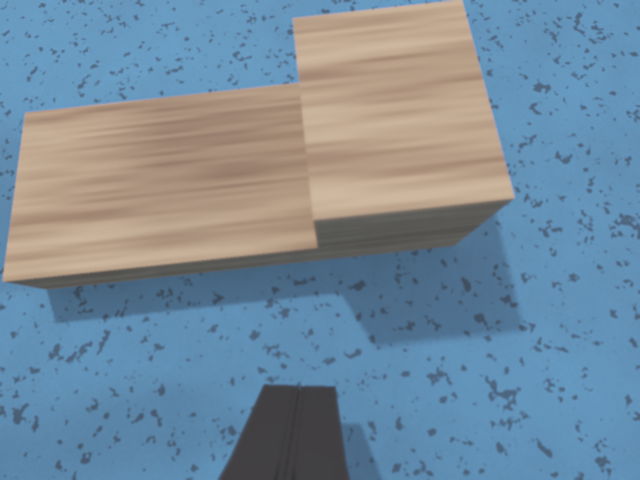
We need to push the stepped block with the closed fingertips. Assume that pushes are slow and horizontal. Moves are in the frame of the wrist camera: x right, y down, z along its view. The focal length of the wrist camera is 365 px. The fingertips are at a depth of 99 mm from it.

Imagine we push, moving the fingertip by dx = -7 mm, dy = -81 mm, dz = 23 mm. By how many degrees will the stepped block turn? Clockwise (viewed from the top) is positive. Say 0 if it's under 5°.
0

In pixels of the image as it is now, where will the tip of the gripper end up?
(281, 137)

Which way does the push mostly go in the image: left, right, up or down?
up

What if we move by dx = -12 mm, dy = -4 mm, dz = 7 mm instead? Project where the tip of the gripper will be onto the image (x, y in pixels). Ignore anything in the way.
(259, 387)

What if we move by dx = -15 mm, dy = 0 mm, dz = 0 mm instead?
(243, 412)
